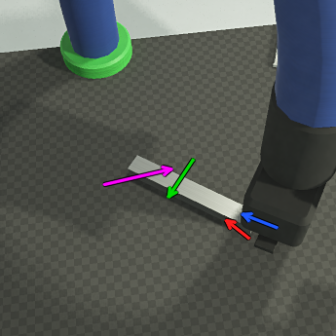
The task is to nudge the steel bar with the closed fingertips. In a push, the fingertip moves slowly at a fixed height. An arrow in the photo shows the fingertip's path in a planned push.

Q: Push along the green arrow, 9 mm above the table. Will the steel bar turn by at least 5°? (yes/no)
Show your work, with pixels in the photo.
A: The push goes from [193, 159] to [168, 196].
In the photo, it goes mostly down.
The center of mass is at [192, 193].
The push's line passes left of the center of mass.
Pushing down, left of the center of mass, turns it counterclockwise.
Answer: yes
